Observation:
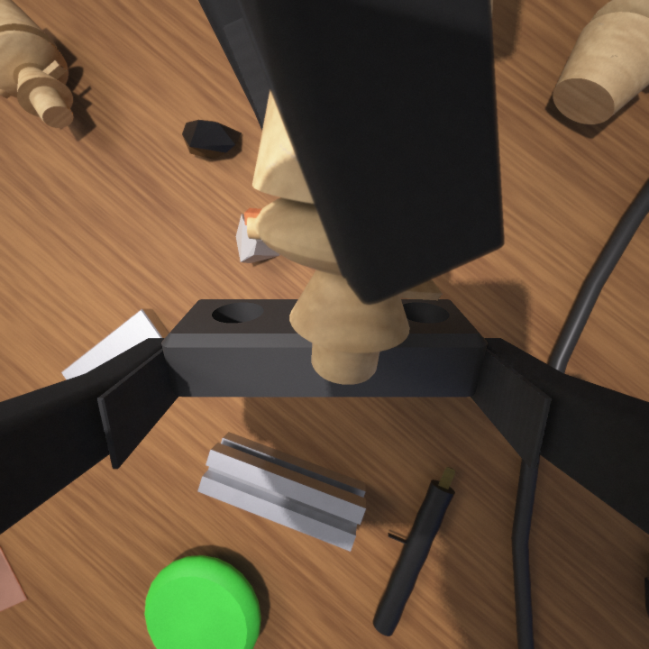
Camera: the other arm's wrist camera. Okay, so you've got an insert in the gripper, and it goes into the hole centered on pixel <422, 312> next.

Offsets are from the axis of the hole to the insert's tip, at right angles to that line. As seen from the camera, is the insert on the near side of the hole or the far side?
near

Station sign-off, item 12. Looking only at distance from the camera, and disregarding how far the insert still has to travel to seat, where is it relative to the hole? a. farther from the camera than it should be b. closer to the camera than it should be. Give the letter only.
b

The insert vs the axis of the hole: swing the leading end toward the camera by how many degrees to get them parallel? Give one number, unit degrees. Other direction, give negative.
2

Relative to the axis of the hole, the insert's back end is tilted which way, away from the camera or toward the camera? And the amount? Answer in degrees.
2° toward

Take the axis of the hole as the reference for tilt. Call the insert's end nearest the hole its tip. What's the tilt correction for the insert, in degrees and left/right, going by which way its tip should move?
5° right

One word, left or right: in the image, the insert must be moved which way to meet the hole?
right

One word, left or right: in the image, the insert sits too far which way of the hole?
left

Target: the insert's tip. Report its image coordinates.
(343, 364)

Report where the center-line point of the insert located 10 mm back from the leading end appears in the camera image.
(349, 317)

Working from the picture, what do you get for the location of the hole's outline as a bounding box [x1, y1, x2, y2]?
[397, 302, 449, 323]

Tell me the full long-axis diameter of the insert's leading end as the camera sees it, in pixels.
62

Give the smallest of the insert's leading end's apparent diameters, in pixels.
37

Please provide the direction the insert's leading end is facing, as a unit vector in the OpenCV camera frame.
[-0.07, 0.87, 0.49]

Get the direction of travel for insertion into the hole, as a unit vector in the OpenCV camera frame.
[0.00, 0.90, 0.44]

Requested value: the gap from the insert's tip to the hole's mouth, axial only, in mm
0.7

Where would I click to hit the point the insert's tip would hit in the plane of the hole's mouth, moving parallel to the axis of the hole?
(343, 367)

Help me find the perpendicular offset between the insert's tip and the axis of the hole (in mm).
33.5
